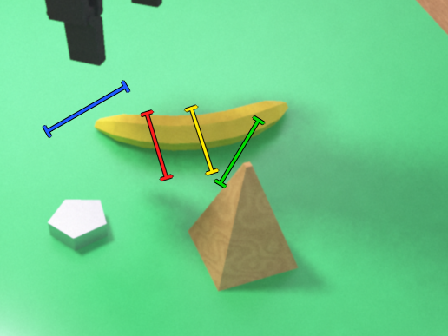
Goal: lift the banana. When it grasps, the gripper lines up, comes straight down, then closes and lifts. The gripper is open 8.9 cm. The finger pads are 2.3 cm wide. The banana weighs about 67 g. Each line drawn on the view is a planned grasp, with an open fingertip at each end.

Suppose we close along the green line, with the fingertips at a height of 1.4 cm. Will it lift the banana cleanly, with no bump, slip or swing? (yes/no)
no
